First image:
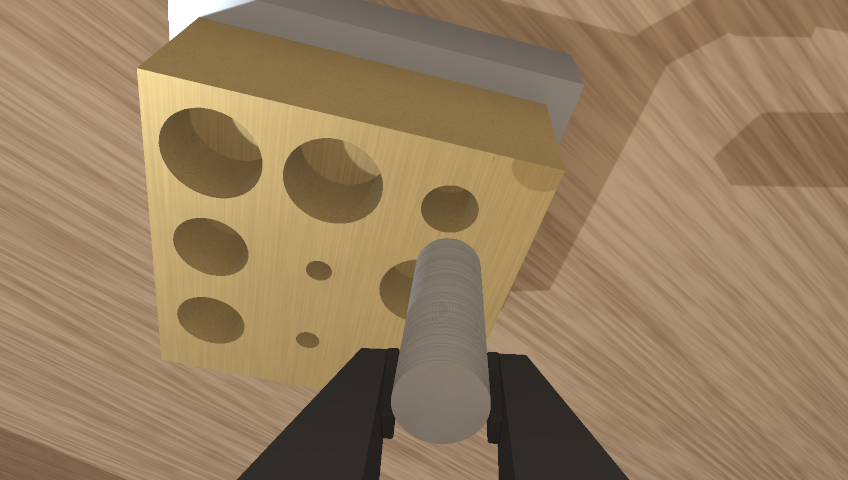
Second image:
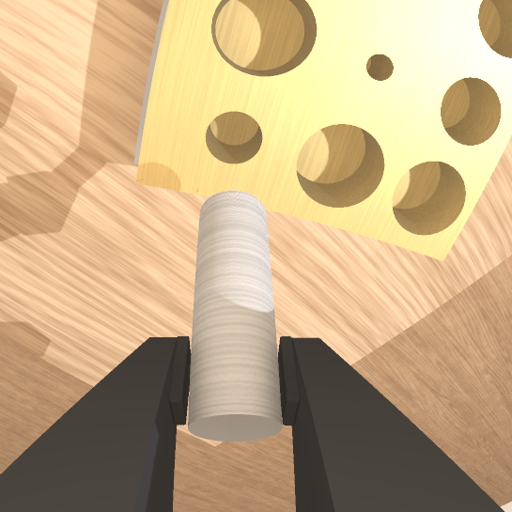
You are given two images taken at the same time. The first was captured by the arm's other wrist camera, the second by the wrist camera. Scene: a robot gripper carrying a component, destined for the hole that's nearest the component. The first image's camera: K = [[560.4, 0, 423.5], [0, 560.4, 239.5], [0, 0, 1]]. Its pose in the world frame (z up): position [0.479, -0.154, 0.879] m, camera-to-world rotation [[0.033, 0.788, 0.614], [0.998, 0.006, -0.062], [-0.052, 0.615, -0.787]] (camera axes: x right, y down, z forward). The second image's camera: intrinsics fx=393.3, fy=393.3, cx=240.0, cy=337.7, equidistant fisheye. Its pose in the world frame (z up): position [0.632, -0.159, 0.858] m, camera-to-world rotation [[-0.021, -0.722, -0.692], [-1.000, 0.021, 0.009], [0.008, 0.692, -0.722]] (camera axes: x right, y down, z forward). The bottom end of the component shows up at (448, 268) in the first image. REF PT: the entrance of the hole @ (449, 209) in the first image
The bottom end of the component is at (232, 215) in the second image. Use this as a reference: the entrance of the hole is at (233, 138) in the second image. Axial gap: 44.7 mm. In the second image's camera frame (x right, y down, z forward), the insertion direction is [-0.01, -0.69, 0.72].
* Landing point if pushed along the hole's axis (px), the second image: (233, 165)
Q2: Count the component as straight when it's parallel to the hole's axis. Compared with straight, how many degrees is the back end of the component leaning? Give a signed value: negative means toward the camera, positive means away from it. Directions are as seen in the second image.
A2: +16°
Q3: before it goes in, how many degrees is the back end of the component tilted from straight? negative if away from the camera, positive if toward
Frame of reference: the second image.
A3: -16°
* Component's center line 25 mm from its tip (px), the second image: (233, 286)
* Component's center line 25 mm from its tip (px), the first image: (445, 311)
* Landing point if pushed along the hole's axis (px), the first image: (450, 183)
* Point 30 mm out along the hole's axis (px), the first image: (448, 263)
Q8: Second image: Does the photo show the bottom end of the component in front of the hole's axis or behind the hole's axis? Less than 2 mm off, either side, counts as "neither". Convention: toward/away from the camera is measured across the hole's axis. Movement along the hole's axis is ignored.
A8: Behind
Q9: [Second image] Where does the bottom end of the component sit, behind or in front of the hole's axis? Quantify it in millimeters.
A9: Behind, 11 mm
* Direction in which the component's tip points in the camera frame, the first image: [0.06, -0.37, 0.93]
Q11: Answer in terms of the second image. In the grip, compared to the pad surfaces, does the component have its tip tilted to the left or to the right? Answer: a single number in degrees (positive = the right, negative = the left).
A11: -1
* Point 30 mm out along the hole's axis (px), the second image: (233, 162)
